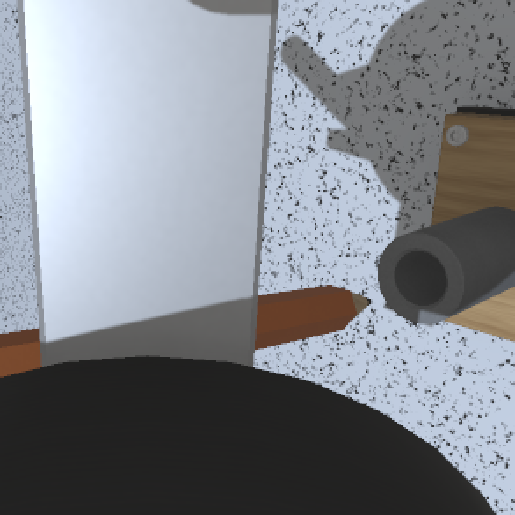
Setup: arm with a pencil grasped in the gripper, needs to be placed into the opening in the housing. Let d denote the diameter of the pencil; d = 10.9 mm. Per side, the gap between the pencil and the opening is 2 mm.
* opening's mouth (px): (417, 279)
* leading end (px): (370, 301)
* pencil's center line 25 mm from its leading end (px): (309, 312)
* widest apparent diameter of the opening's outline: 57 px
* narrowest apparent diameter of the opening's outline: 50 px
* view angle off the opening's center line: 33.7°
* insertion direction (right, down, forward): [0.77, -0.24, 0.59]
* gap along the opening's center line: 22.6 mm
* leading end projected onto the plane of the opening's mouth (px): (420, 280)
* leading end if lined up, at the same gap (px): (366, 299)
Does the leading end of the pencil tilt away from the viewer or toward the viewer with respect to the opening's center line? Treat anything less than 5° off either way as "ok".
away
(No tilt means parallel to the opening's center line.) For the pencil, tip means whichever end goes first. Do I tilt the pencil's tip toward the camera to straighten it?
Yes.
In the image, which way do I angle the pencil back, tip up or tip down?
Tip up
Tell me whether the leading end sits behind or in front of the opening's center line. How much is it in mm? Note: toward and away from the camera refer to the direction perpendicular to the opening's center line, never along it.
0.7 mm in front
